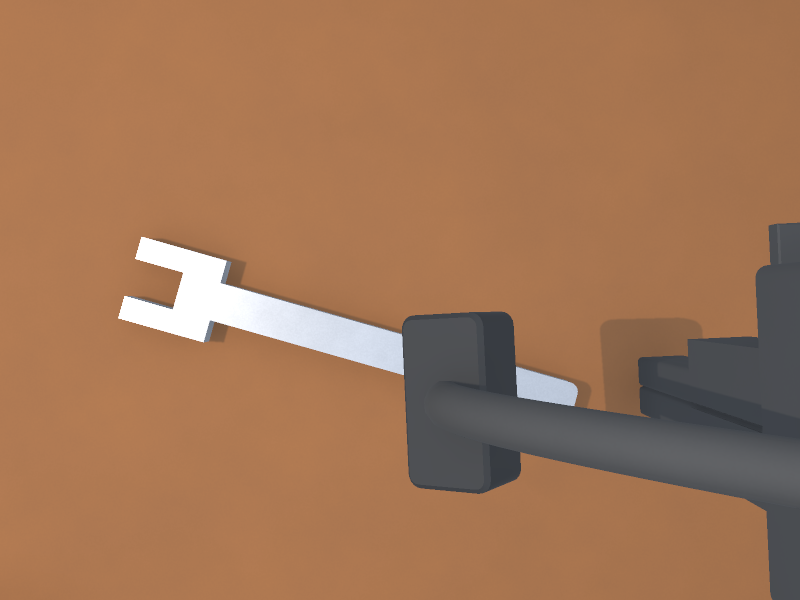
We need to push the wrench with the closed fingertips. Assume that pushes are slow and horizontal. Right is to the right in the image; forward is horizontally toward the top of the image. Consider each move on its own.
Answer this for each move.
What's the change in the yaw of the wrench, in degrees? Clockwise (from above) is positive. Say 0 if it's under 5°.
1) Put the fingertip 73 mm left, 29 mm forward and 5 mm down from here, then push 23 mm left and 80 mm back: 35
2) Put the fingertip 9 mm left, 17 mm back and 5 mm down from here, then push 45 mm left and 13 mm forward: 0
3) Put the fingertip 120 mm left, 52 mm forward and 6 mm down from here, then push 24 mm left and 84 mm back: 40
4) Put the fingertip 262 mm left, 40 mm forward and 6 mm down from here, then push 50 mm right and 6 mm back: 0
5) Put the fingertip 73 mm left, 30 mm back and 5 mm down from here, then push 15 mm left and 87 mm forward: -36
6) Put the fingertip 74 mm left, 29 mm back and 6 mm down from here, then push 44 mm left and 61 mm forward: -24
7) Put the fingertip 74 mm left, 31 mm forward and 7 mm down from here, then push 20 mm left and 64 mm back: 28
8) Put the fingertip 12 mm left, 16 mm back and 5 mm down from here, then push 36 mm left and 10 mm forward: 0
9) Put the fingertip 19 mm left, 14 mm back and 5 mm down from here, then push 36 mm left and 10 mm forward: 0
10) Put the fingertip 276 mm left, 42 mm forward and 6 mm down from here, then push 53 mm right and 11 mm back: 0
